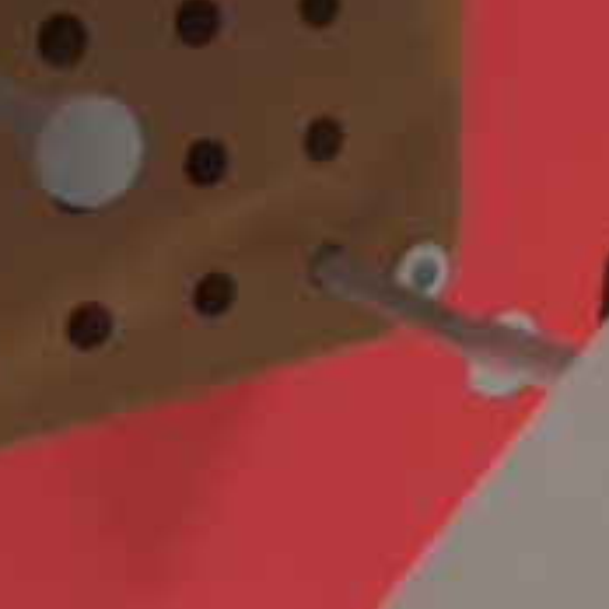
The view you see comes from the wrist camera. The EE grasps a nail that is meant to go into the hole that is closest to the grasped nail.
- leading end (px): (425,324)
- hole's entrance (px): (76,188)
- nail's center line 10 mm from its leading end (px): (563,367)
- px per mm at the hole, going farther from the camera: 13.6
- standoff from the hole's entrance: 3.30 cm
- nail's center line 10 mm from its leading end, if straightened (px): (540,383)
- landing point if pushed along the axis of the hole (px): (117,169)
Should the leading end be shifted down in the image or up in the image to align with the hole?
down
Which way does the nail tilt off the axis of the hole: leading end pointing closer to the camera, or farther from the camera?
closer
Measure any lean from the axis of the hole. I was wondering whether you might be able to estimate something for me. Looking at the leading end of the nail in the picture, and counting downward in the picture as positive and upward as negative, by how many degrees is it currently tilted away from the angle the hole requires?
+8°
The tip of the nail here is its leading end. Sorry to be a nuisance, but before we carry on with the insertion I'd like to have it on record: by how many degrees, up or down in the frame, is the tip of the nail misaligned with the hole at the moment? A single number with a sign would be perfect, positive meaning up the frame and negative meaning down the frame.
-8°
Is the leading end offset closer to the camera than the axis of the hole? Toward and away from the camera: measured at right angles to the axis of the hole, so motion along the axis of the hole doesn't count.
no
